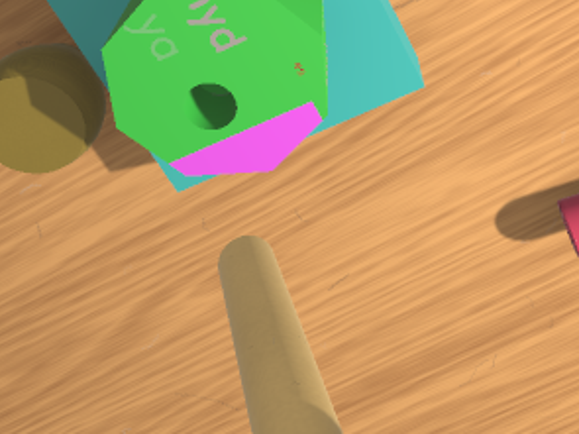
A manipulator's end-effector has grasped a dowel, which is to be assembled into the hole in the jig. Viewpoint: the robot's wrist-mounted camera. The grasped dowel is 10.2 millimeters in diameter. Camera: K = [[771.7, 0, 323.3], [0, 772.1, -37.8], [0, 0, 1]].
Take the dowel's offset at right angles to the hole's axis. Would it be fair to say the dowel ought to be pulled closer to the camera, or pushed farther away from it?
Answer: pulled
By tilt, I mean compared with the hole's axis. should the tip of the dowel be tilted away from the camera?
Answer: no
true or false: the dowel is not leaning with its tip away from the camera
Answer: false
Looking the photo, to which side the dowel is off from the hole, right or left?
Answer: Right
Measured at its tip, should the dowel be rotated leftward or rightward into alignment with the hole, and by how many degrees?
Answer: Rightward, 9.0°
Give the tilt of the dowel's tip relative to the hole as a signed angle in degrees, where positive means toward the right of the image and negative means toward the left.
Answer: -9.0°
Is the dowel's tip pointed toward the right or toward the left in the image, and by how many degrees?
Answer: Toward the left, 9.0°
